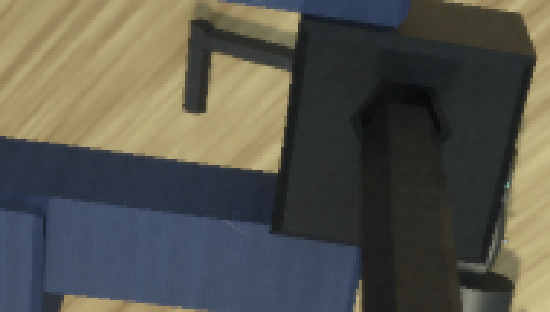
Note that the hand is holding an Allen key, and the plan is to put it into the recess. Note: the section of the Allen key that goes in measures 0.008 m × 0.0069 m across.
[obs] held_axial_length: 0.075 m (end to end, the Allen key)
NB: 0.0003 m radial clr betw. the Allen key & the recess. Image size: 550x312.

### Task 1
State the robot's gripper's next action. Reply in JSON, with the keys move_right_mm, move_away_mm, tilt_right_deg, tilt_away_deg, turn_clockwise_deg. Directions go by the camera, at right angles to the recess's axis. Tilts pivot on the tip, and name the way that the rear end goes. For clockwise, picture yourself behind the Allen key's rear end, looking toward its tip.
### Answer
{"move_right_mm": 0.0, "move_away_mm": -0.1, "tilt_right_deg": 0, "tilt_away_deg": 0, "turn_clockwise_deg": 0}
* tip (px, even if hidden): (401, 136)
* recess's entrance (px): (400, 126)
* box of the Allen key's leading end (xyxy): [368, 105, 433, 165]
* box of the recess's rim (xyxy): [360, 88, 441, 162]
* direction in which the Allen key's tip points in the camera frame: [0.01, -0.53, 0.85]
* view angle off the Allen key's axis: 22 degrees
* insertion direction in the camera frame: [0.01, -0.53, 0.85]
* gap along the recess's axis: 2.4 mm
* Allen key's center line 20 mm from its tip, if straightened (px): (407, 223)
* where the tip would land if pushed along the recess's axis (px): (400, 127)
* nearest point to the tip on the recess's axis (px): (401, 134)
